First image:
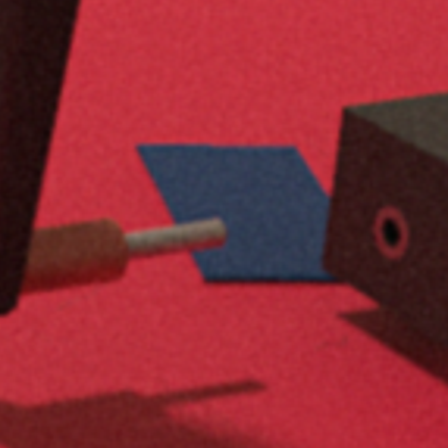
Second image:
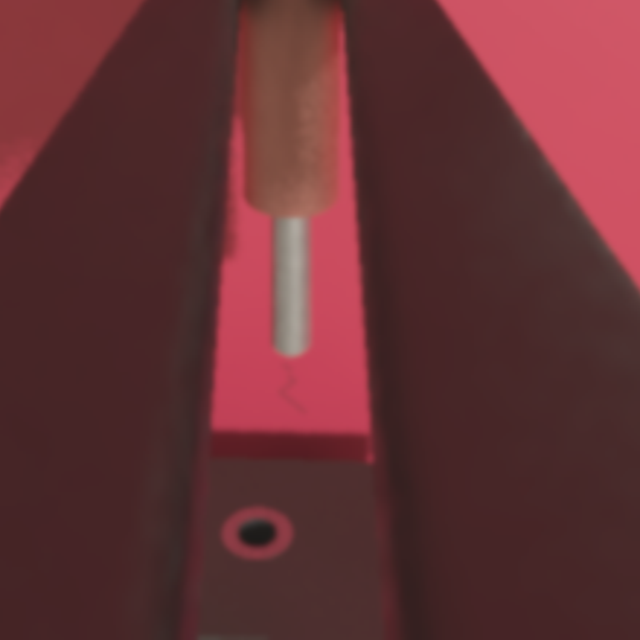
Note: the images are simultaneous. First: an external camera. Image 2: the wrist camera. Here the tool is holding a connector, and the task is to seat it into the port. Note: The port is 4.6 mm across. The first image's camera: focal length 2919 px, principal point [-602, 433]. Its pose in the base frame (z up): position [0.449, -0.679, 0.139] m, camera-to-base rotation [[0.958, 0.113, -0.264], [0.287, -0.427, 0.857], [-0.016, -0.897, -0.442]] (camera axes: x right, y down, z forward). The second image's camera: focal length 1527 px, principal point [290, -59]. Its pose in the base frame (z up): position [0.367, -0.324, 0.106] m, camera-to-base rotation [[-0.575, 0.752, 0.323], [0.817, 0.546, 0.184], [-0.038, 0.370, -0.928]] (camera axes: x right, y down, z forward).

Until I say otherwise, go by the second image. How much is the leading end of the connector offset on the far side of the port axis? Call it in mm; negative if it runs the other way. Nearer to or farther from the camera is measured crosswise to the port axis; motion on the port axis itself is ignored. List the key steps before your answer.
The second image: tip at [290, 347], port at [257, 533]
The first image: tip at [221, 232], port at [391, 232]
Let g be the gap along the axis, d the offset away from the second image's camera, and s the offset to the right in the second image
s ≈ 3.6 mm
In the second image it looks 17.4 mm out along the axis: 0.73 g + 0.68 d - 0.01 s = 17.4
In the first image it looks -3.7 mm across the axis (down is positive): 0.92 d - 0.4 s = -3.7
Solving: g = 26.2 mm, d = -2.5 mm
So: -2.5
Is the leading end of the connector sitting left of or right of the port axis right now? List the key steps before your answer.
Tip at [290, 347], port at [257, 533]
Gap along the axis ≈ 26.1 mm
Pushed straight in, it lands at [290, 549]
Its miss has a component of 33.4 px right
Scale that way ≈ 9.25 px/mm
Offset = 33.4 / 9.25 = 3.6 mm
So: right
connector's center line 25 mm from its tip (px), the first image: [67, 256]
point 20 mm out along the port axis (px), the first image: [272, 251]
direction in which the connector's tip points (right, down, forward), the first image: [0.95, -0.15, 0.28]
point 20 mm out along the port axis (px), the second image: [255, 382]
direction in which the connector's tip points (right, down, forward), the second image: [0.00, 0.93, 0.37]
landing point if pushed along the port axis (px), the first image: [377, 209]
